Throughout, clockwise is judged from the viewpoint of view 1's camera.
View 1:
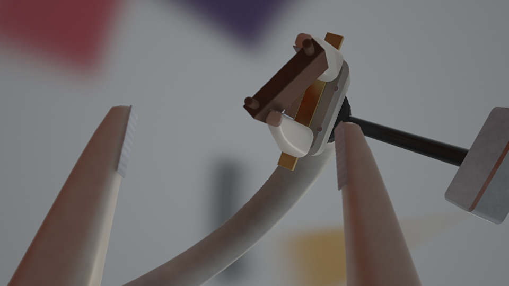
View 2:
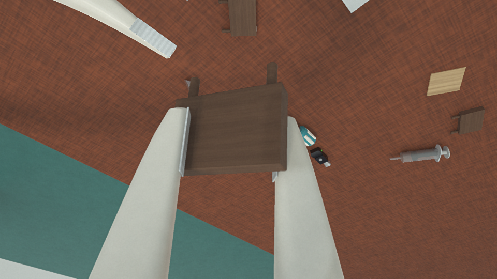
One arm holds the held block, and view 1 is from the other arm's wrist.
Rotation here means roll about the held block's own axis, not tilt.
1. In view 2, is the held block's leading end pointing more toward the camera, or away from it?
Away
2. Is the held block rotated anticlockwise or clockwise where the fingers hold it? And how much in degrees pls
Clockwise, 26.9°
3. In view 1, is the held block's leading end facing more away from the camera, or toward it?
Toward
